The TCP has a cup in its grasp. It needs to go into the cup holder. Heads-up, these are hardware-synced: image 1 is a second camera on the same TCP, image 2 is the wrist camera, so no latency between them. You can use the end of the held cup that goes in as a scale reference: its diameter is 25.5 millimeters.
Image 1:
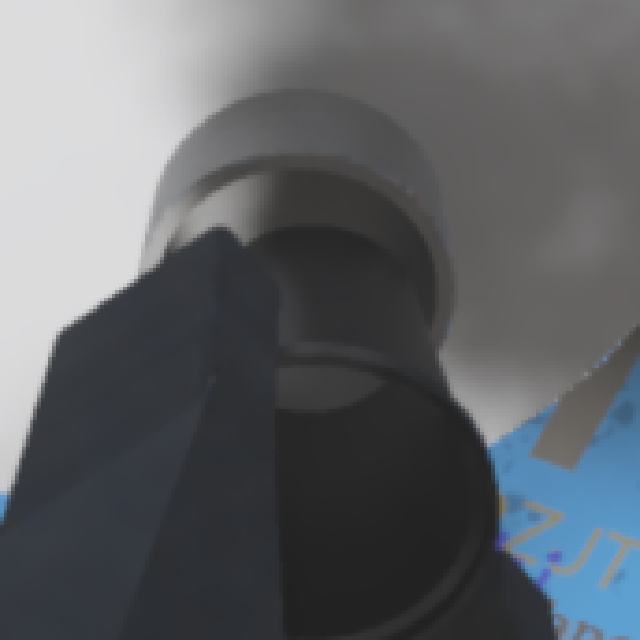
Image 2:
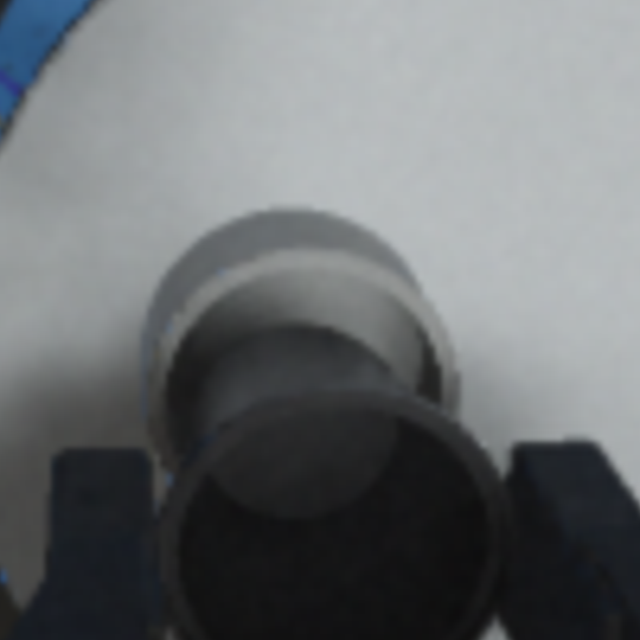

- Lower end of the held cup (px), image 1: (310, 321)
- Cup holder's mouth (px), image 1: (297, 296)
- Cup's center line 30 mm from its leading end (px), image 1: (310, 489)
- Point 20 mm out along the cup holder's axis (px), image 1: (295, 396)
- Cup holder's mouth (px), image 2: (304, 401)
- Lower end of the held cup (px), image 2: (298, 425)
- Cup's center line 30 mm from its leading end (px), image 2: (331, 540)
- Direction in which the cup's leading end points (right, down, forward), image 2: [-0.02, -0.44, 0.90]
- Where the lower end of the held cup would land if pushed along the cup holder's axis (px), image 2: (293, 410)
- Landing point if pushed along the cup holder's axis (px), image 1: (310, 299)
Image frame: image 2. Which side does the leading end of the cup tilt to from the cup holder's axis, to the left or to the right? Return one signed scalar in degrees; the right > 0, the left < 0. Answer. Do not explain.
0
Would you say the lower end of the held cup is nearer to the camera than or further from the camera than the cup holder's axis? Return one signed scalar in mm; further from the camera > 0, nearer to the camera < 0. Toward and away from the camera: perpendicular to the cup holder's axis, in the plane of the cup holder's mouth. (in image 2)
1
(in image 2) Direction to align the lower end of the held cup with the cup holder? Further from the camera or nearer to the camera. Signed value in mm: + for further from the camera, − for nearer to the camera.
-1
